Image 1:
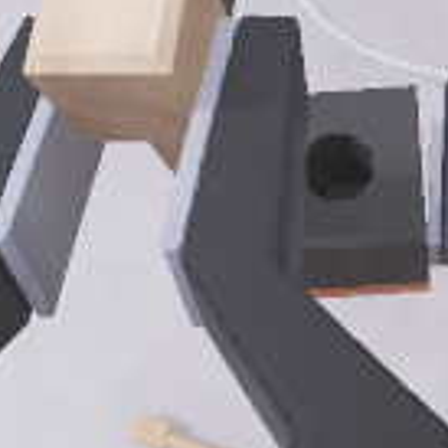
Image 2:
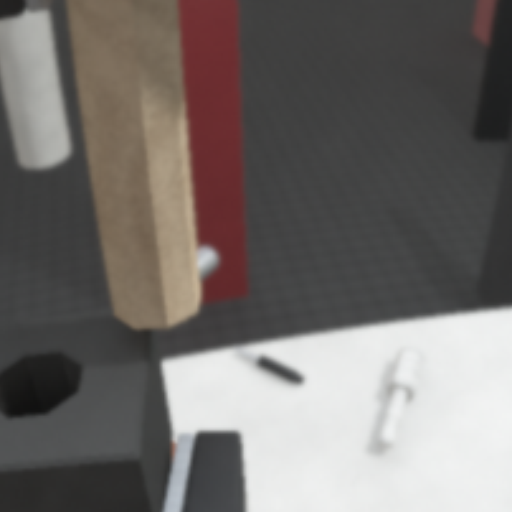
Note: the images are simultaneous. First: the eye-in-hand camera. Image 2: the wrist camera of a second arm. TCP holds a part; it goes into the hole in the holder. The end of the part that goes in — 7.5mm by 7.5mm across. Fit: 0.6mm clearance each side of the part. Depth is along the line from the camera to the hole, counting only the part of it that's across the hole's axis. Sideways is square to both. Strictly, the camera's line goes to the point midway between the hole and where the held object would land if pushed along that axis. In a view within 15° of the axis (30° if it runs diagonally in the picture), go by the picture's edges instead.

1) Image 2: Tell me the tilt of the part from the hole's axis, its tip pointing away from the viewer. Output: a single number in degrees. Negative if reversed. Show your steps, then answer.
Tip at x=158, y=308
20 mm back along its center line: x=132, y=98
If it were straight, that would be at x=131, y=102
The difference has a component of 3.8 px away from the viewer
At about 4.16 px/mm, that's 3.8 / 4.16 = 0.9 mm
Its tail end leans asin(0.9 / 20) = 3° that way, so its tip points toward the viewer
Answer: -3
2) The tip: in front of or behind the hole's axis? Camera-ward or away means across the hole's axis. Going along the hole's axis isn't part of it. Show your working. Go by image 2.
Image 2: tip at x=158, y=308, hole at x=34, y=381
Image 1: tip at x=237, y=204, hole at x=336, y=165
Let g be the gap along the axis, d the offset away from image 2's camera, and s the offset to the right in image 2
s ≈ 12.5 mm
In image 2 it looks 2.8 mm out along the axis: 0.79 g + 0.61 d - 0.07 s = 2.8
In image 1 it looks -1.1 mm out along the axis: 0.4 g - 0.92 d - 0.02 s = -1.1
Solving: g = 2.9 mm, d = 2.2 mm
Answer: behind
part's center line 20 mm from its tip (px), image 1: x=197, y=142
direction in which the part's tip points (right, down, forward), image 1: [-0.02, 0.32, 0.95]
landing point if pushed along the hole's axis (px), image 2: x=162, y=334
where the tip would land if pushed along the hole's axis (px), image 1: x=242, y=212
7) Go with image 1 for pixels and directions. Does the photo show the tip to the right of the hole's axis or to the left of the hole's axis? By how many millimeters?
left, 12.7 mm
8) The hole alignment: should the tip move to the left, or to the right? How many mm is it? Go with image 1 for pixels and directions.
right, 12.7 mm
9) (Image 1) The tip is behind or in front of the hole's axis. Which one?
in front
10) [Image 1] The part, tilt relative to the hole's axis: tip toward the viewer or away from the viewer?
away
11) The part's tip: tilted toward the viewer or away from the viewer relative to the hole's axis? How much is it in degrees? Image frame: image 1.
away, 3 degrees
